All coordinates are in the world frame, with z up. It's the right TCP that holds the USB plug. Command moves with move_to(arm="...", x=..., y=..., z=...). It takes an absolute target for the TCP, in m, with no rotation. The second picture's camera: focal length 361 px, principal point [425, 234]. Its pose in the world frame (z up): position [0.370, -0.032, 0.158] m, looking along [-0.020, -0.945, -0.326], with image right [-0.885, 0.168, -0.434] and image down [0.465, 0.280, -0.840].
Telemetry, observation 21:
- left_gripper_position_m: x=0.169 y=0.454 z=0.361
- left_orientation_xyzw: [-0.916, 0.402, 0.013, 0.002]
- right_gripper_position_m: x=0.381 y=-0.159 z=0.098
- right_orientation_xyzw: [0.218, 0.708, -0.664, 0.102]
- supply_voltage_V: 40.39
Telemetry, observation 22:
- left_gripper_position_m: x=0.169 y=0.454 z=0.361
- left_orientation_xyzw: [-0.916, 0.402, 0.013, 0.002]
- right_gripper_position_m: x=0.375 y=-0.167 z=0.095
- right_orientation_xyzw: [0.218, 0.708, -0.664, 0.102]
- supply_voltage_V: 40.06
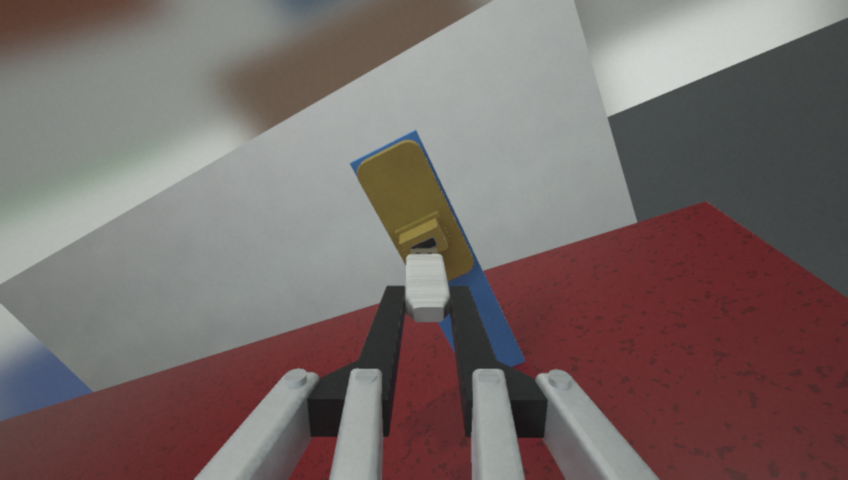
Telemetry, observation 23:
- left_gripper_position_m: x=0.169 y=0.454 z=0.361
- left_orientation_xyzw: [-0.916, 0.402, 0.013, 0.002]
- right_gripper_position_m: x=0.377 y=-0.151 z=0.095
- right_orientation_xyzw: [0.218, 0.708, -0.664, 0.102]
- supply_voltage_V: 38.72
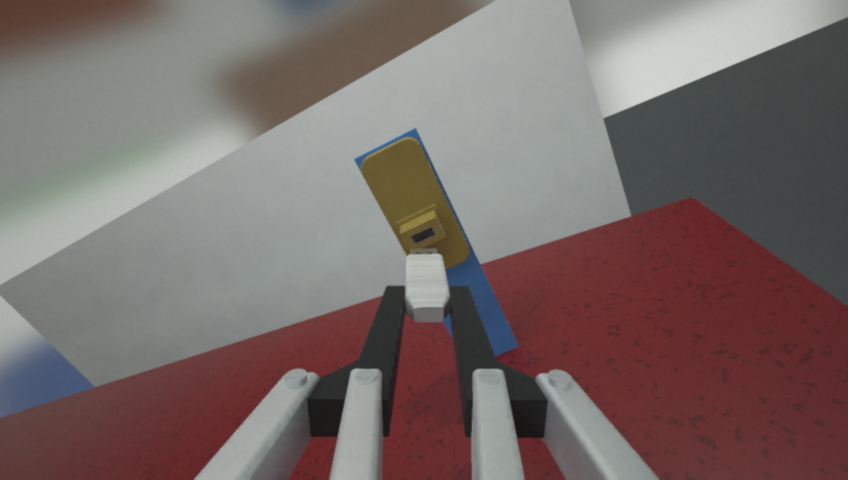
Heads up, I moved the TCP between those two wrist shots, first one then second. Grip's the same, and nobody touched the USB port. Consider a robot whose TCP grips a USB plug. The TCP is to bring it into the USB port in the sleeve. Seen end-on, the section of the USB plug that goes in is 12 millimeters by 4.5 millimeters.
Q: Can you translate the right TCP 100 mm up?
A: move_to(arm="right", x=0.377, y=-0.151, z=0.195)
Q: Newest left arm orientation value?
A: [-0.916, 0.402, 0.013, 0.002]
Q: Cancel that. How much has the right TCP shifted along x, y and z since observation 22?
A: x=0.002 y=0.016 z=0.000
